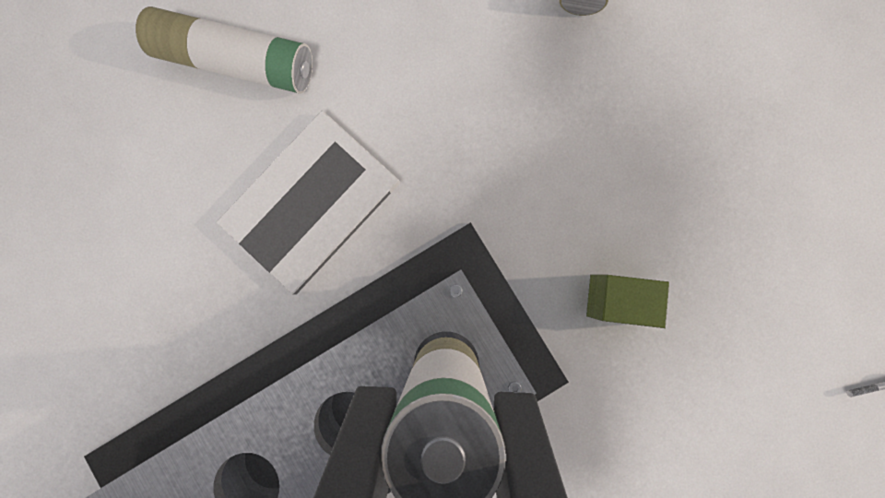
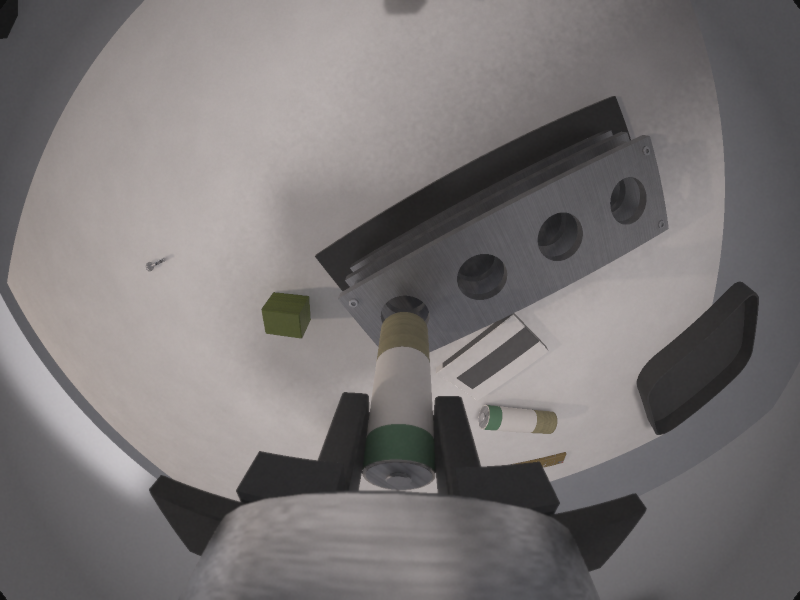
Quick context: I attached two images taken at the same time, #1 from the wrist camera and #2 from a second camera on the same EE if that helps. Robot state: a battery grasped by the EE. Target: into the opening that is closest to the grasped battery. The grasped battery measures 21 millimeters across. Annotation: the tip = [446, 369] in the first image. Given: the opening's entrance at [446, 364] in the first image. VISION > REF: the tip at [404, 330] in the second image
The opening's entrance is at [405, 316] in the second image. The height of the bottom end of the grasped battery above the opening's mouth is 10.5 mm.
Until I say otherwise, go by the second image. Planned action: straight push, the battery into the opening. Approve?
Yes. It's lined up and straight, so slide it straight in.
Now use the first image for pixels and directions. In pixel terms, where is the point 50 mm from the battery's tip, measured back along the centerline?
[444, 419]
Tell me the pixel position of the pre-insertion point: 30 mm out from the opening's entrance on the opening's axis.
[445, 386]
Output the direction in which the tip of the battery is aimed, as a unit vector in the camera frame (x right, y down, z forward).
[0.02, 0.06, 1.00]
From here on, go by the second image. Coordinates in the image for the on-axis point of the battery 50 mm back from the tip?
[400, 423]
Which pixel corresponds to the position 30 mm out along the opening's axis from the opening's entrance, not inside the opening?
[403, 359]
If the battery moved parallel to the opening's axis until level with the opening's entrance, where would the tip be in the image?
[404, 317]
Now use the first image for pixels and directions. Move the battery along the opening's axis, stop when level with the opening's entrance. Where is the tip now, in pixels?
[446, 363]
